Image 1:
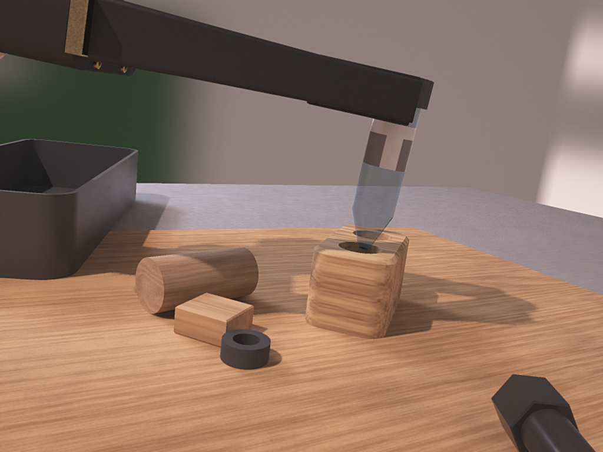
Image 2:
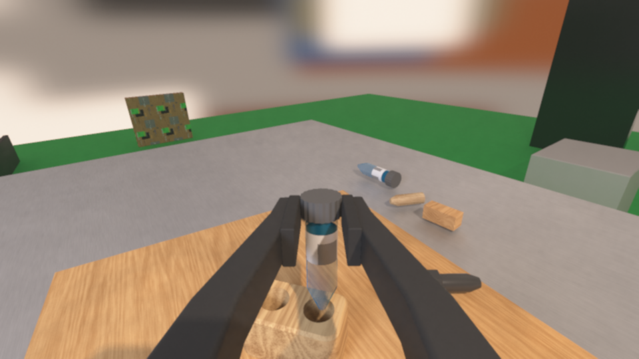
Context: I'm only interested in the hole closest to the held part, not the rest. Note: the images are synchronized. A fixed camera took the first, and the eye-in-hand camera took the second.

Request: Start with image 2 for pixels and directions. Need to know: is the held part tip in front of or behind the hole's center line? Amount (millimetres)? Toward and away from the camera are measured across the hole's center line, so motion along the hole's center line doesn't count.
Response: behind, 1.1 mm

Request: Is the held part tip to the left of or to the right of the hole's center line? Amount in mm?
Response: right, 2.2 mm

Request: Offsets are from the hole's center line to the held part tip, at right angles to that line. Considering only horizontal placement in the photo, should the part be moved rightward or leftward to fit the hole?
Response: It should be moved leftward.

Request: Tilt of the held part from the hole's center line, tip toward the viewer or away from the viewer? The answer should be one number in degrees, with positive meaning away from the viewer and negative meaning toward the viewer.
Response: -5.6

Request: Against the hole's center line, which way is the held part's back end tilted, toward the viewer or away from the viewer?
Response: away

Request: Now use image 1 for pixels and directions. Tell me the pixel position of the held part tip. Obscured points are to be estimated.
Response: (363, 248)

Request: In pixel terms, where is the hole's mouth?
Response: (360, 247)

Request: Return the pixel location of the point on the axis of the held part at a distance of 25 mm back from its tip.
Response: (376, 195)

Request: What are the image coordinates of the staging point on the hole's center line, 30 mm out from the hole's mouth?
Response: (369, 182)

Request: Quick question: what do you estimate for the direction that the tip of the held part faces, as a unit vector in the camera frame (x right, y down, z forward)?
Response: [-0.21, 0.95, 0.22]

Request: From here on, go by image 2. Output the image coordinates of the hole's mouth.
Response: (318, 309)

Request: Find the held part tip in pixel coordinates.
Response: (322, 307)

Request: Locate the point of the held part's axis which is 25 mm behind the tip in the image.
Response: (321, 274)

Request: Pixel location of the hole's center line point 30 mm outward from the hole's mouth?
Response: (317, 272)

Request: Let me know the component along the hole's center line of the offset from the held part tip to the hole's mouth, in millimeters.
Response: 0.4 mm

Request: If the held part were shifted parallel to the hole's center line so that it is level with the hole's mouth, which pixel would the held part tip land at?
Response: (322, 307)

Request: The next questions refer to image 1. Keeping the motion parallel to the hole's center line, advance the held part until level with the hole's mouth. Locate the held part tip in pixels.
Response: (363, 249)

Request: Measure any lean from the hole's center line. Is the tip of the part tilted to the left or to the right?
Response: The tip is tilted to the left.

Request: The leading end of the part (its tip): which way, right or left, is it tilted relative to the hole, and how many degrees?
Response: Left, 5.7°
